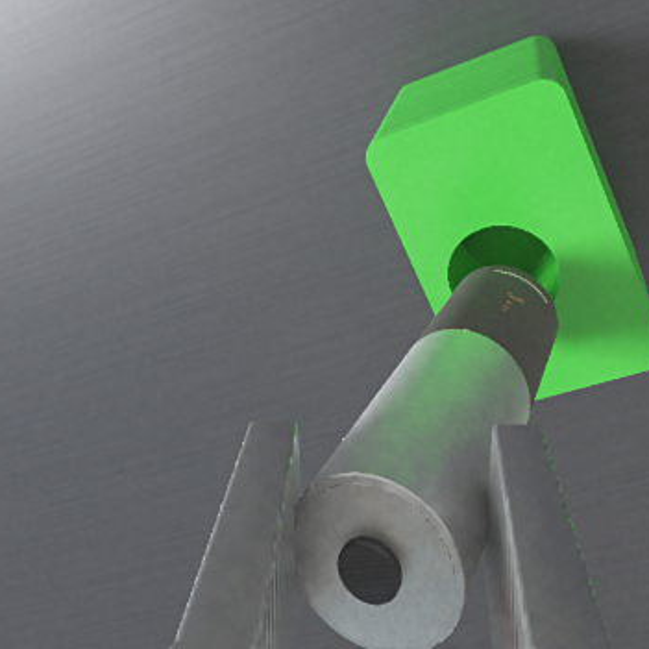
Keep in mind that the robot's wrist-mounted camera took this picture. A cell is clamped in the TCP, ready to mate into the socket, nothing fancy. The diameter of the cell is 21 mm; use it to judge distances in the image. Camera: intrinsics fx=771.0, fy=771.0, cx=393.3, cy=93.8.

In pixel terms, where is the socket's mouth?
[503, 276]

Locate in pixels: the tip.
[503, 317]

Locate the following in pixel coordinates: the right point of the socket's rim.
[560, 280]

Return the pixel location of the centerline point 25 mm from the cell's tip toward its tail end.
[472, 376]

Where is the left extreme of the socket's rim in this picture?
[447, 272]

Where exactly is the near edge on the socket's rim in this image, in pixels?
[504, 225]

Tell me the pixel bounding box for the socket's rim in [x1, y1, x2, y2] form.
[447, 225, 560, 326]

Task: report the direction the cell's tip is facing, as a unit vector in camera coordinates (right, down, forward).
[0.34, -0.12, 0.93]

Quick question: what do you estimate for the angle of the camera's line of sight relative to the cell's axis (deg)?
26

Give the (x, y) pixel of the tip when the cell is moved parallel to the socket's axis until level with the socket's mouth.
[504, 296]

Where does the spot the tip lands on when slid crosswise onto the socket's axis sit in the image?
[502, 296]

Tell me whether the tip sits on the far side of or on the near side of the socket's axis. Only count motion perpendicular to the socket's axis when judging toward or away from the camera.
Far side

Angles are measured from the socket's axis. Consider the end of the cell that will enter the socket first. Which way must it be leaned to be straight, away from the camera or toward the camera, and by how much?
Toward the camera, 8°

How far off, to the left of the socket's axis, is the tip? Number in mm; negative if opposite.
-0.4

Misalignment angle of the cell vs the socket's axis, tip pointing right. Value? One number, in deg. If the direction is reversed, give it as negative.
11

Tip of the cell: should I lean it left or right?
Left.

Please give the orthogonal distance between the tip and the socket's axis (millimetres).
4.4
